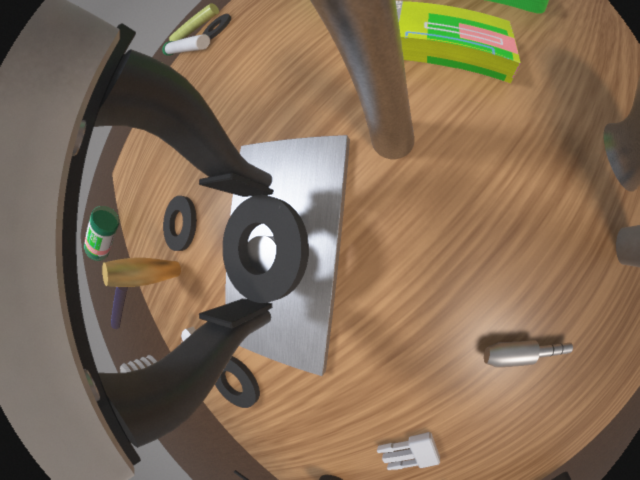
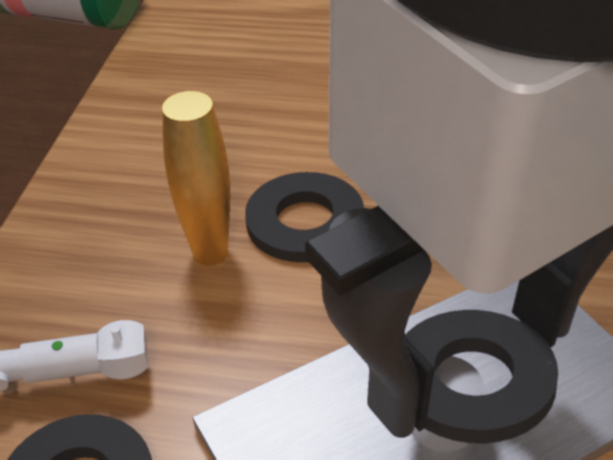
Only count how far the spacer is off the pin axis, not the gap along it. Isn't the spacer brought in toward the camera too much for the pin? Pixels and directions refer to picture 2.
Yes
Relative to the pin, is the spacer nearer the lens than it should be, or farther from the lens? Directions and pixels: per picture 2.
Nearer
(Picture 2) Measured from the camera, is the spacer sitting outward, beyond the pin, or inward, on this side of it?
Inward
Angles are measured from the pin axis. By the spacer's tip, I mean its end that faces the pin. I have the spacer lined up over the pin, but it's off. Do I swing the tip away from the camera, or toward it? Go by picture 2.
Away from the camera.
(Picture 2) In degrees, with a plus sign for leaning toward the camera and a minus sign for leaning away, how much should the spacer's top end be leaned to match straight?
+4.6°
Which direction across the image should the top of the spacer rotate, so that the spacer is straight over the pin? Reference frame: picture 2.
Right
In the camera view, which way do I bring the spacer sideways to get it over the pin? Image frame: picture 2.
To the left
